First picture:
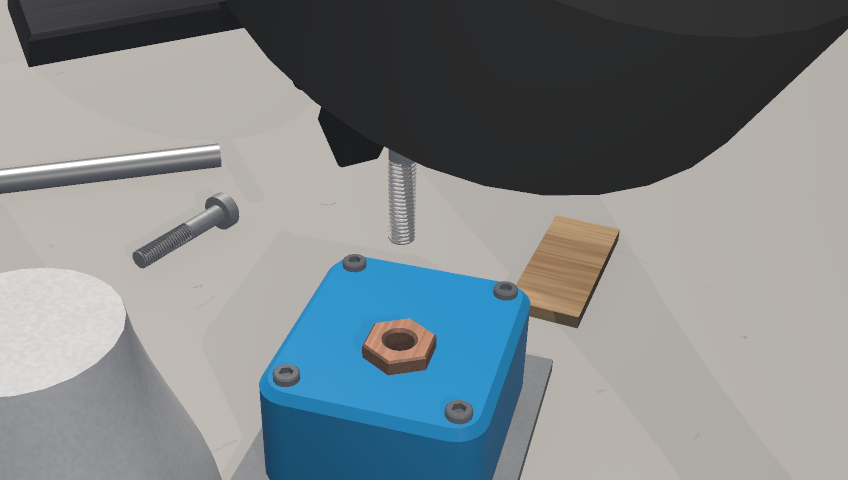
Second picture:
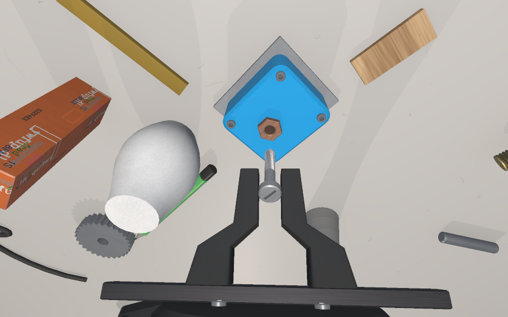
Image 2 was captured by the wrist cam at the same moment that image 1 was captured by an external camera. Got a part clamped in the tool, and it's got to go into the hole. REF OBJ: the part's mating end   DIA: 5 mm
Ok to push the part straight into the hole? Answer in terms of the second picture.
Yes. It's lined up and straight, so push it straight in.
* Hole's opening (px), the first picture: [399, 339]
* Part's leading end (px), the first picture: [401, 238]
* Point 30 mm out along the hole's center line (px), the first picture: [401, 204]
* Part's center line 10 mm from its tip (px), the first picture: [402, 189]
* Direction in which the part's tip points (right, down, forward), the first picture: [-0.02, 0.84, 0.55]
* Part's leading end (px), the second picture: [269, 152]
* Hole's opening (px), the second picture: [269, 130]
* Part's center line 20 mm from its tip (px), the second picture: [269, 177]
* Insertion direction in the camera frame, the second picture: [0.04, -0.57, 0.82]
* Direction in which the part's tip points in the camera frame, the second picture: [0.04, -0.57, 0.82]
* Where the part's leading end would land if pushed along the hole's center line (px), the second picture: [269, 130]
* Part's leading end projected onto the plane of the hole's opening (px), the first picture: [399, 339]
